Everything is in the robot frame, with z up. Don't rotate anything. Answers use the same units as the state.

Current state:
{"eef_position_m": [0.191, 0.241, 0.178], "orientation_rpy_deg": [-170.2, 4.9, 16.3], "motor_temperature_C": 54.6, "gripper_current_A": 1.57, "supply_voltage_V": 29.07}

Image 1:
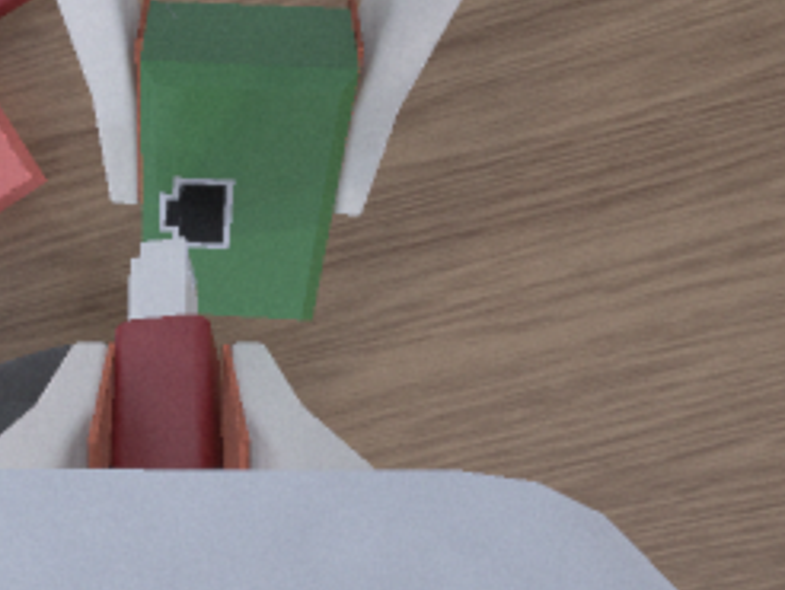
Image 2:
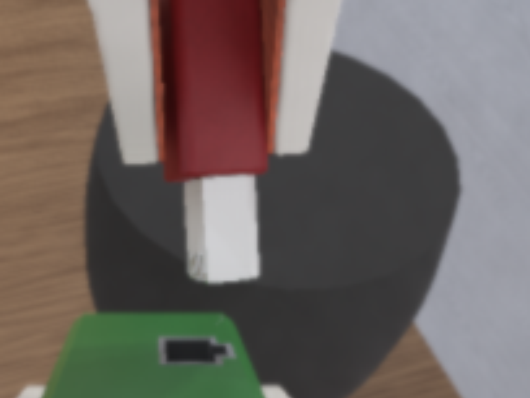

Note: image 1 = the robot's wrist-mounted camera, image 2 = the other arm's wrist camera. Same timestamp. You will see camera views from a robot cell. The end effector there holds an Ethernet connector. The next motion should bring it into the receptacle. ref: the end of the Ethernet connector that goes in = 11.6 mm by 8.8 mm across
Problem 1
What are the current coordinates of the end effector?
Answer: [0.191, 0.241, 0.178]
